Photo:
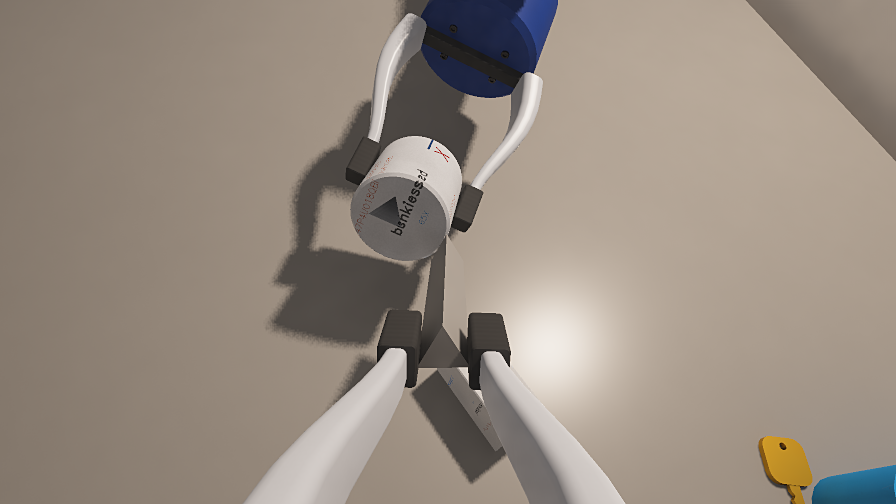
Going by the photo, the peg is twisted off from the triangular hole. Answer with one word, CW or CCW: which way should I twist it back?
CW
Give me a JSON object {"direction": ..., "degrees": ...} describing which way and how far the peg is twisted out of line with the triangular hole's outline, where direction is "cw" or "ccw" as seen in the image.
{"direction": "ccw", "degrees": 25}
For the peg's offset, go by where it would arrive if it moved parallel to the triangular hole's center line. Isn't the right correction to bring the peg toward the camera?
Yes
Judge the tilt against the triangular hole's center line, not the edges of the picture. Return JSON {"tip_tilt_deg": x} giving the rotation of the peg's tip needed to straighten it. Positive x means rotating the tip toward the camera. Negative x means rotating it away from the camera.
{"tip_tilt_deg": 18}
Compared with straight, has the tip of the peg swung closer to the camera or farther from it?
farther
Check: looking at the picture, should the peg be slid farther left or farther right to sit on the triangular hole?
Farther left
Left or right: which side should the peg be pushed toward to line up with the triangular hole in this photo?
left
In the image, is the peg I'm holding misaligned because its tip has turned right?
No
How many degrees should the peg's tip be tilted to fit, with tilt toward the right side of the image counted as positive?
2°
